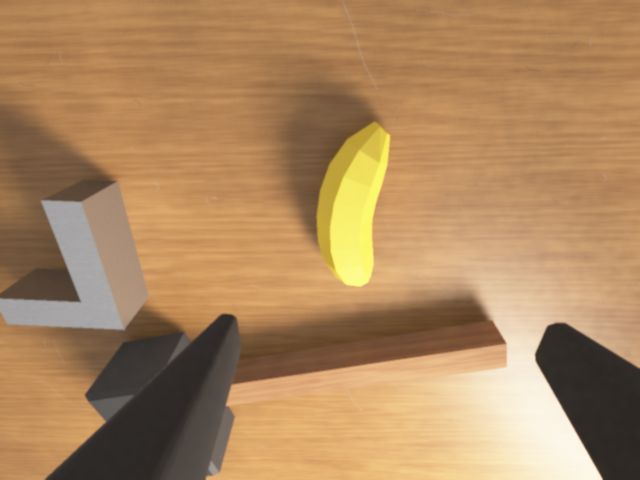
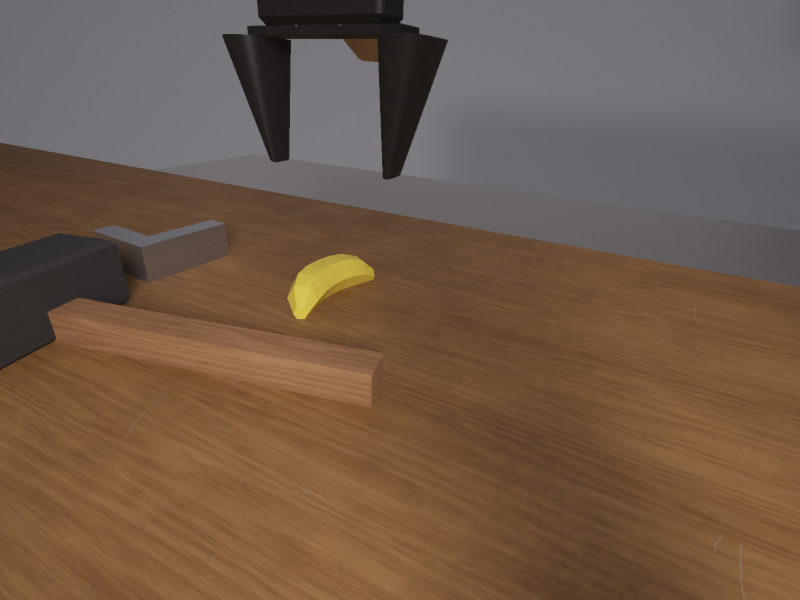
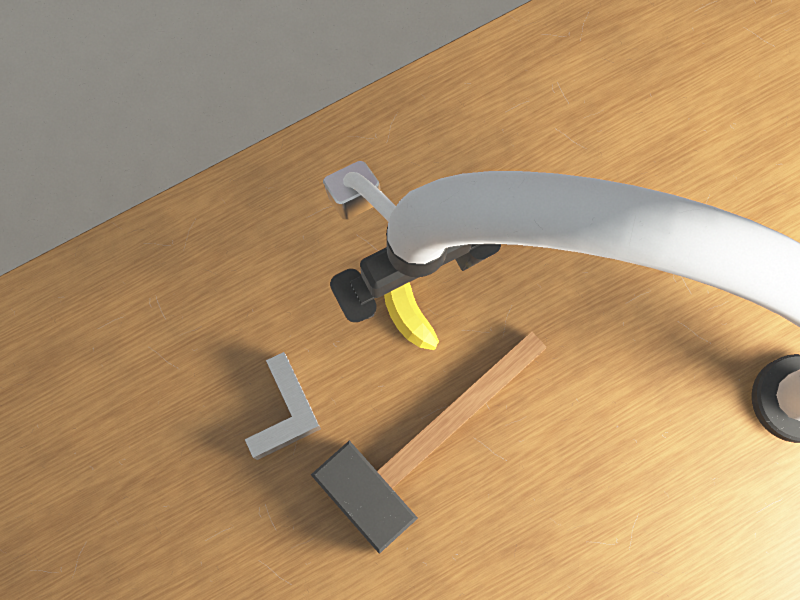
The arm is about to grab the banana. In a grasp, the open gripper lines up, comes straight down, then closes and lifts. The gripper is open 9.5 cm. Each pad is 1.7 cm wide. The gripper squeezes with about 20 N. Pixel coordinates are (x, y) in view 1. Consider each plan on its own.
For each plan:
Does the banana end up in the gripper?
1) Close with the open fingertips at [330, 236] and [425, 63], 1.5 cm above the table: No.
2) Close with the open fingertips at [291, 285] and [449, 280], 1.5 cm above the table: No.
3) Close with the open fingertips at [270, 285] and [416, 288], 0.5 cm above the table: No.
